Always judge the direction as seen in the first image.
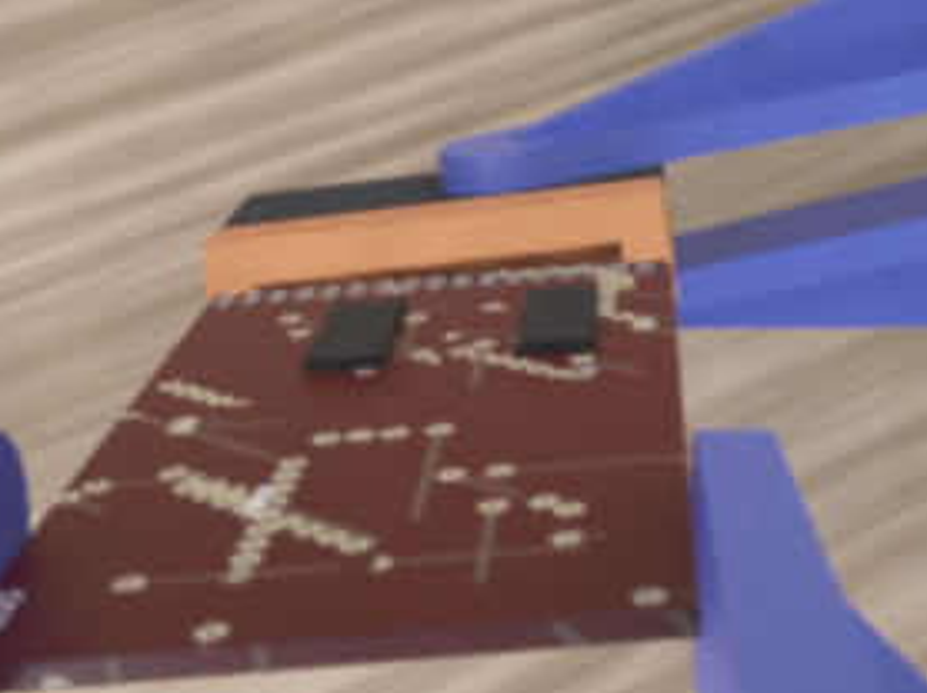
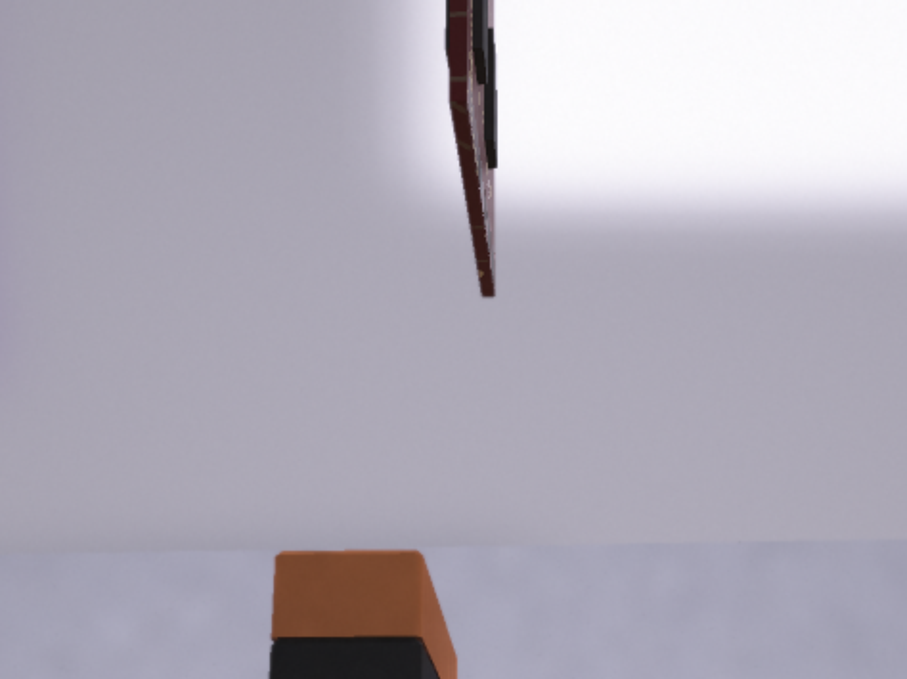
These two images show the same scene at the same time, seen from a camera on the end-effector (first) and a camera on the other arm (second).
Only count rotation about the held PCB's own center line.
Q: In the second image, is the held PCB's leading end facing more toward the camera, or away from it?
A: toward
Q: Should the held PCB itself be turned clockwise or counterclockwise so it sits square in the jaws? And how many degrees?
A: clockwise, 4.7°
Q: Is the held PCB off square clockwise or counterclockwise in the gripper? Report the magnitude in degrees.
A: counterclockwise, 4.7°
